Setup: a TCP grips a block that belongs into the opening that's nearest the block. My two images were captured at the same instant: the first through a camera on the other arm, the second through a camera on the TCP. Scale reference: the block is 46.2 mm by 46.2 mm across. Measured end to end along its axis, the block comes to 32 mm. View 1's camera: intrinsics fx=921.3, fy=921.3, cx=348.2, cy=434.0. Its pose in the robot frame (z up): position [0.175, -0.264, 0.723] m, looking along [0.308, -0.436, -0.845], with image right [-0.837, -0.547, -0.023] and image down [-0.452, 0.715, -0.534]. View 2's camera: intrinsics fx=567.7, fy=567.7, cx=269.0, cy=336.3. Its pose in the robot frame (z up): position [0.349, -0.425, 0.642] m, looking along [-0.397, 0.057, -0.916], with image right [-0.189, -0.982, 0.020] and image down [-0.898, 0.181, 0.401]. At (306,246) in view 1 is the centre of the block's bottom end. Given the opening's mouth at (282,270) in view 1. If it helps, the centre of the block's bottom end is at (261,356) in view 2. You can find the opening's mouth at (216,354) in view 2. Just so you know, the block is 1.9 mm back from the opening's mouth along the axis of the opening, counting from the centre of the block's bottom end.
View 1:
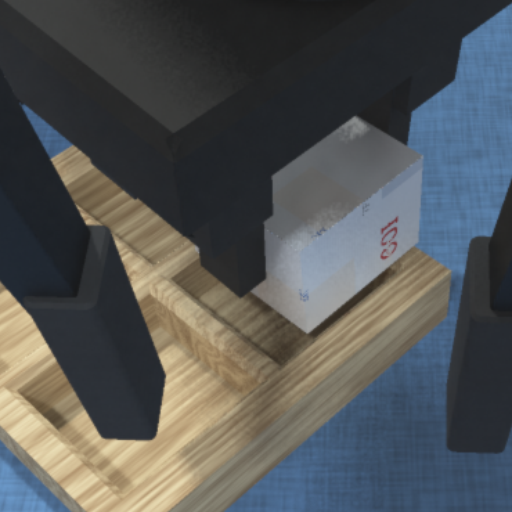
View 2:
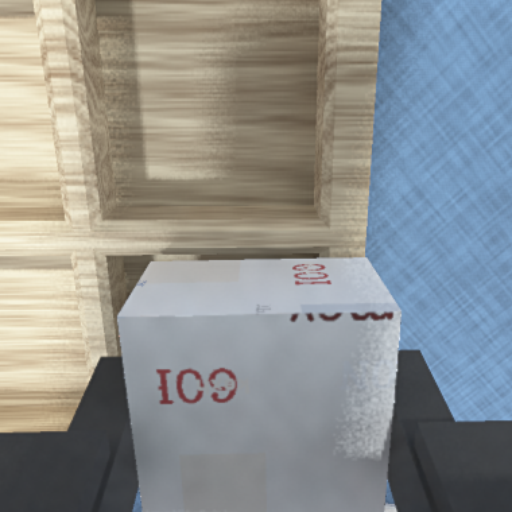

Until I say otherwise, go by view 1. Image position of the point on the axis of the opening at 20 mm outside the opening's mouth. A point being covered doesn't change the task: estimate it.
(276,220)
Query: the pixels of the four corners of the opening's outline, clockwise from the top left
(168,274), (284,190), (396,267), (280,362)
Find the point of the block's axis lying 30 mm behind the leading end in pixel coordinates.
(300,166)
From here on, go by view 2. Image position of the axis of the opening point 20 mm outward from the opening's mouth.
(210,397)
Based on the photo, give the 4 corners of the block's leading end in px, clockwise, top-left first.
(150,261), (366,257), (356,439), (169,443)
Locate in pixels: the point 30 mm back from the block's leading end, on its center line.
(262,428)
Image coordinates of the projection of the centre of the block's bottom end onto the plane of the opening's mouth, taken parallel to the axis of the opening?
(261,353)
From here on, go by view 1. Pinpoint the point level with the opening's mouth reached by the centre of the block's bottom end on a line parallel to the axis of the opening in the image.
(307,250)
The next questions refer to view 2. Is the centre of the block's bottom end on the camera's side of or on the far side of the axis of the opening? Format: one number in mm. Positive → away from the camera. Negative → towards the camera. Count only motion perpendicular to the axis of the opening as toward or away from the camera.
-1
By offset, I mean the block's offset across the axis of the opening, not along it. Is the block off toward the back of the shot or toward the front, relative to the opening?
Toward the front
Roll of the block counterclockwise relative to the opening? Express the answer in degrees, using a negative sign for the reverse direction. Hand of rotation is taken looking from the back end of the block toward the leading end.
1
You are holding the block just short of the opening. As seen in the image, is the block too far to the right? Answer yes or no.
Yes
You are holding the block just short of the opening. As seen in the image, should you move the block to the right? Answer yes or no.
No
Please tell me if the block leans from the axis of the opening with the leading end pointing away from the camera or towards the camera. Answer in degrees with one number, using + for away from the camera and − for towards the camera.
0
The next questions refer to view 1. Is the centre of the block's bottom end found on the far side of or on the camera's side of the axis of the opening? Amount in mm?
far side, 7 mm
